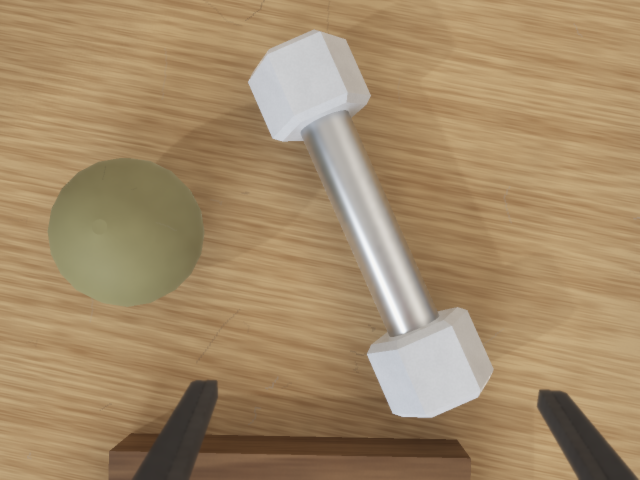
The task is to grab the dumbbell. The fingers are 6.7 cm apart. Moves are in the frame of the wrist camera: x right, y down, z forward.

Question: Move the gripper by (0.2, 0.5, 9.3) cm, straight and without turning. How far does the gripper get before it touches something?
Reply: All the way
